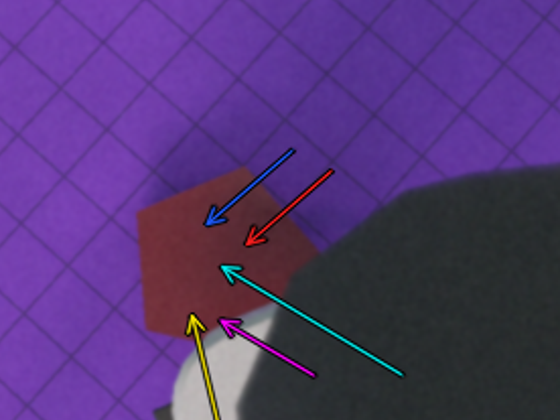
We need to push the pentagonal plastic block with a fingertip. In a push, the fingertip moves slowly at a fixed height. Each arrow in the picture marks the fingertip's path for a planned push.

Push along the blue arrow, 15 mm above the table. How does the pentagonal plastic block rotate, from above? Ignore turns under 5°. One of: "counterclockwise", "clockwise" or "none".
counterclockwise
